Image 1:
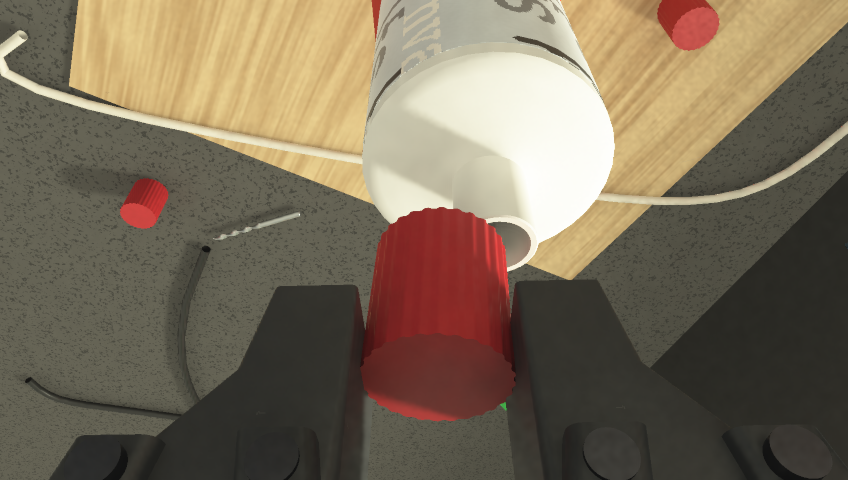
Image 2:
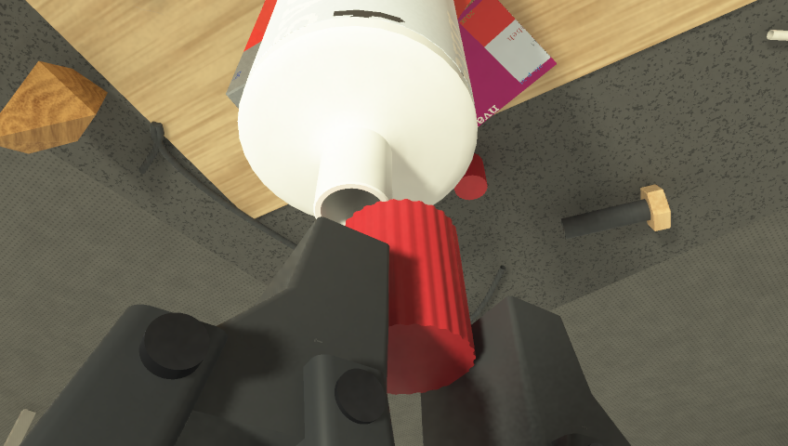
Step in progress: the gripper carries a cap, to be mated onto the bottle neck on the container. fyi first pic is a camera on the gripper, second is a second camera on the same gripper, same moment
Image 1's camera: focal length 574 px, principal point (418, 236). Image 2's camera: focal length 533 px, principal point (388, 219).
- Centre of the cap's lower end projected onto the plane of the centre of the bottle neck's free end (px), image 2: (398, 233)
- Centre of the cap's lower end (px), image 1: (440, 255)
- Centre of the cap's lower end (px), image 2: (398, 241)
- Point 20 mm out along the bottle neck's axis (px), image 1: (512, 364)
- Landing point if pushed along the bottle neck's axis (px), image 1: (440, 247)
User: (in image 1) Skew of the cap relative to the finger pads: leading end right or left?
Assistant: Right
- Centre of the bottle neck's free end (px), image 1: (496, 246)
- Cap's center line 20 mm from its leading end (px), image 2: (403, 357)
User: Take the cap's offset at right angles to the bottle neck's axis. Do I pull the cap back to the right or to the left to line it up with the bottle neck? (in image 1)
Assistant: right
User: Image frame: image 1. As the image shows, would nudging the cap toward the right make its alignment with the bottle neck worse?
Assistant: No
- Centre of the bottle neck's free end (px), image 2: (352, 212)
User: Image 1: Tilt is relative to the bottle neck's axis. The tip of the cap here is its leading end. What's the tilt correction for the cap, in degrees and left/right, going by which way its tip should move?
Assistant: 3° left
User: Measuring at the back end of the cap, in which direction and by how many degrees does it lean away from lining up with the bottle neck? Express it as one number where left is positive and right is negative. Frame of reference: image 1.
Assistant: +3°
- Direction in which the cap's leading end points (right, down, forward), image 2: [-0.03, -0.73, 0.69]
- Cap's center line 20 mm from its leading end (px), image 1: (437, 376)
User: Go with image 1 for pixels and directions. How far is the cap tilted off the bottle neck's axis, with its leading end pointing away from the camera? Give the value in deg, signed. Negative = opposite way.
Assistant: 1
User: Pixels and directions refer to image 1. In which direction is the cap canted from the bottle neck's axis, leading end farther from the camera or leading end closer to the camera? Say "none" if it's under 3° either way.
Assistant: none
